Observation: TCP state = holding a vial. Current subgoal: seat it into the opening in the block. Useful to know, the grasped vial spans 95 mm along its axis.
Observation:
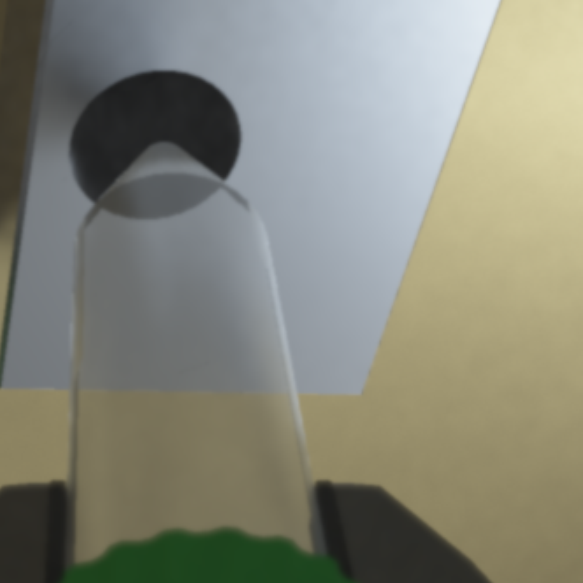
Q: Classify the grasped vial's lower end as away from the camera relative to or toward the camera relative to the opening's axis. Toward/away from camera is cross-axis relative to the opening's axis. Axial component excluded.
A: Toward
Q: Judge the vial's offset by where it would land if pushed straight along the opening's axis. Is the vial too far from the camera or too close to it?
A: Too close to the camera, by 2.5 mm.
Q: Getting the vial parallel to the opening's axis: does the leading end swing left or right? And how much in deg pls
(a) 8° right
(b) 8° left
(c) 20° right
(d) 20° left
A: b
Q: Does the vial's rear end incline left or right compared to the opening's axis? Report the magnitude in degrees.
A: Left, 8°
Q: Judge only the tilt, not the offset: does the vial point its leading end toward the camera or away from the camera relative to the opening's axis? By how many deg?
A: Away, 2°
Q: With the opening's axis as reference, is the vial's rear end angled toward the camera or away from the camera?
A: Toward
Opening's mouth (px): (155, 147)
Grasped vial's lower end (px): (163, 160)
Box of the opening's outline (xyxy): [68, 70, 241, 219]
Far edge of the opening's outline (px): (177, 214)
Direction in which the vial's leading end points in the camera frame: [0.00, -0.58, 0.82]
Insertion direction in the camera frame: [-0.14, -0.57, 0.81]
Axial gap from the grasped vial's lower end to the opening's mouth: 7.9 mm
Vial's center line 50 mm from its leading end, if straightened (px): (239, 386)
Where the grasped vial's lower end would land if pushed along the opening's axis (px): (154, 134)
